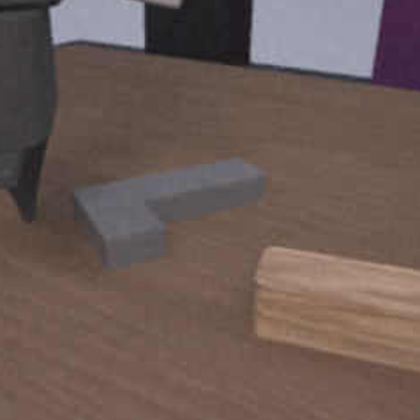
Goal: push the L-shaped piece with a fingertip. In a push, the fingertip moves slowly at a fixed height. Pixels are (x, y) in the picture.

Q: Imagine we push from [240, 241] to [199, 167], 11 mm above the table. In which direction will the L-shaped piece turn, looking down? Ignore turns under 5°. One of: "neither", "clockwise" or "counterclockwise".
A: counterclockwise
